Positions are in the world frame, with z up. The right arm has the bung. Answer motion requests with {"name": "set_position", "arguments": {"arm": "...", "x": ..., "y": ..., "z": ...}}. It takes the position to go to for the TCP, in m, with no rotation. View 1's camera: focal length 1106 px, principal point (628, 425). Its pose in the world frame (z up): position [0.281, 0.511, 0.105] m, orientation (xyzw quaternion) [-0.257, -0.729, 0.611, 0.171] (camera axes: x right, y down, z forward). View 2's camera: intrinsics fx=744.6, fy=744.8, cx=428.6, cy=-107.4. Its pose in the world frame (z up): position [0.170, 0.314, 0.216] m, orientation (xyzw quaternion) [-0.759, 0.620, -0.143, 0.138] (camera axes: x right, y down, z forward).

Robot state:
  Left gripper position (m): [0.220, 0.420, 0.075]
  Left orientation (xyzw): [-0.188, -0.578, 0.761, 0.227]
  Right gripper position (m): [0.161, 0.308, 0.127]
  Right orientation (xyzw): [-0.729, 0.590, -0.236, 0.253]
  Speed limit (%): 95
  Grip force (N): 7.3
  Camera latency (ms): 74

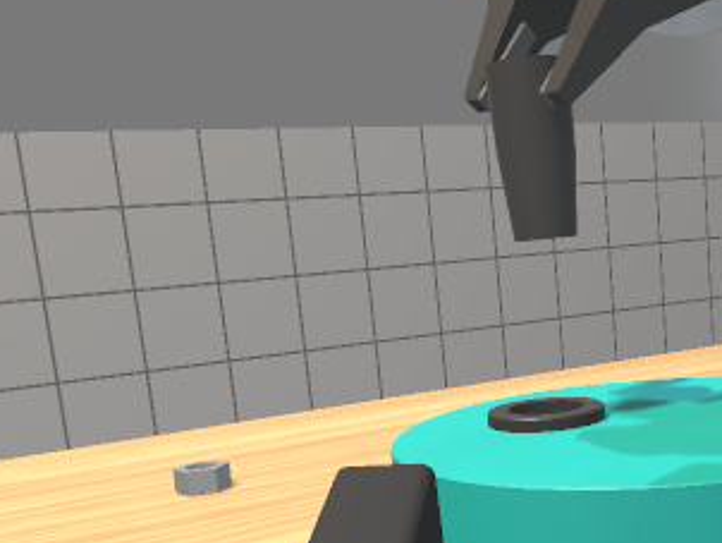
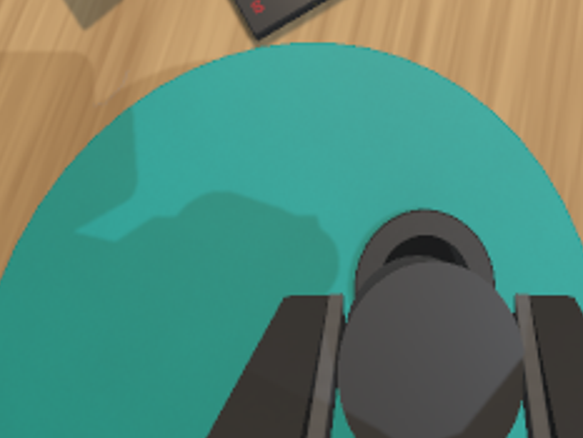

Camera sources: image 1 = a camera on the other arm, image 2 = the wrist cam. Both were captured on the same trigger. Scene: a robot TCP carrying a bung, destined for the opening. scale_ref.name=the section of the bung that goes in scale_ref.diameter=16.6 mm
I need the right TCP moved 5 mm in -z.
{"name": "set_position", "arguments": {"arm": "right", "x": 0.161, "y": 0.308, "z": 0.122}}
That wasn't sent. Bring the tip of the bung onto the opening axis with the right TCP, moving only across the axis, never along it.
{"name": "set_position", "arguments": {"arm": "right", "x": 0.162, "y": 0.304, "z": 0.127}}
